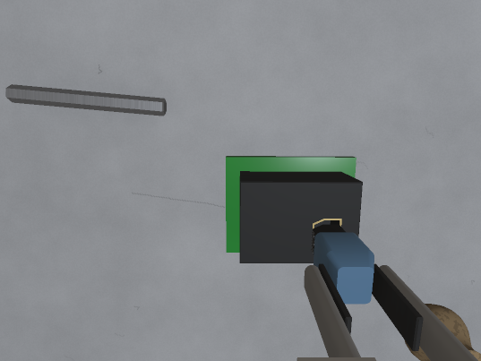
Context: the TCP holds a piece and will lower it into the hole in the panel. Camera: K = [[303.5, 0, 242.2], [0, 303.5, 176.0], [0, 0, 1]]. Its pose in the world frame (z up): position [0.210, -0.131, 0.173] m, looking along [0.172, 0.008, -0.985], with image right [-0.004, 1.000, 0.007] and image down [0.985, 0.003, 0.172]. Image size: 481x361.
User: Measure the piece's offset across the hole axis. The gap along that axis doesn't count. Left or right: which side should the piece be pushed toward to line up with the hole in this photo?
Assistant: right

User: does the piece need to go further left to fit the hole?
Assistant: no

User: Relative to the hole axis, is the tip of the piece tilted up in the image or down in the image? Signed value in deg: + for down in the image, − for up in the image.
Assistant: -2

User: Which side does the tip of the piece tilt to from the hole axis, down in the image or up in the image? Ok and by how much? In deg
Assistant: up, 2°

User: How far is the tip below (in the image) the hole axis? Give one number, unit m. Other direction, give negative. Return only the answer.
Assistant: -0.0009

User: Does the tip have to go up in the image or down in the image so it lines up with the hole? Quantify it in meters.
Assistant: down, 0.0009 m

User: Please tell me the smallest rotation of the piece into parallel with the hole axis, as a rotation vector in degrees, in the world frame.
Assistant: [0, -2, 0]

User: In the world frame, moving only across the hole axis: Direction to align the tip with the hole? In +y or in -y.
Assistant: +y

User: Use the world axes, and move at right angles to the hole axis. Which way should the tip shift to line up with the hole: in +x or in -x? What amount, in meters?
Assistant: +x, 0.0009 m

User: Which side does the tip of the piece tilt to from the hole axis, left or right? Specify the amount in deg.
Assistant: 0°

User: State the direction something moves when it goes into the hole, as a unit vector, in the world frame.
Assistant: [0.00, 0.00, -1.00]

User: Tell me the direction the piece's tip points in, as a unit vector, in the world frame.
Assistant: [-0.04, 0.01, -1.00]

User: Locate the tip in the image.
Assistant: [324, 239]

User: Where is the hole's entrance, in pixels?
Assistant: [326, 235]

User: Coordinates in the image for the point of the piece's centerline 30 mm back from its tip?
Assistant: [347, 274]

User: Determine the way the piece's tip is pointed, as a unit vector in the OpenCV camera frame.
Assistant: [0.00, -0.21, 0.98]

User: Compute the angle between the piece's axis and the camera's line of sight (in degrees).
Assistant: 28°

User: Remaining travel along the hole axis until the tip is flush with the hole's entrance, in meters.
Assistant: 0.0076 m

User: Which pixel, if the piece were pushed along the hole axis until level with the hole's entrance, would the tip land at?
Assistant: [320, 233]
